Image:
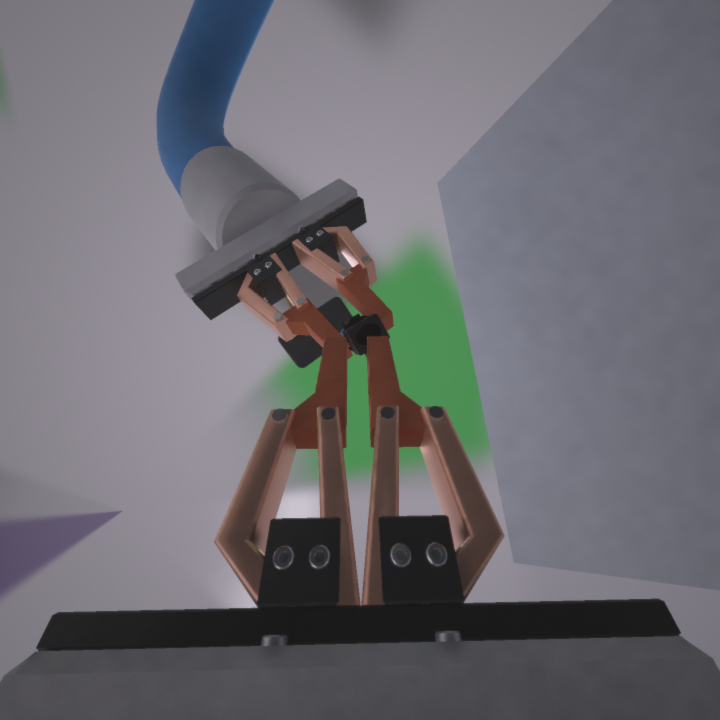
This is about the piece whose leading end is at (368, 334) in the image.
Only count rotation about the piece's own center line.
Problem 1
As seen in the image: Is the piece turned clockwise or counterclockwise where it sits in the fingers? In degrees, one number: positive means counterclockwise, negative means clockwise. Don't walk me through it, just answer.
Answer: -4

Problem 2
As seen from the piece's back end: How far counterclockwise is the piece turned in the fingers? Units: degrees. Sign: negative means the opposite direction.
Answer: +4
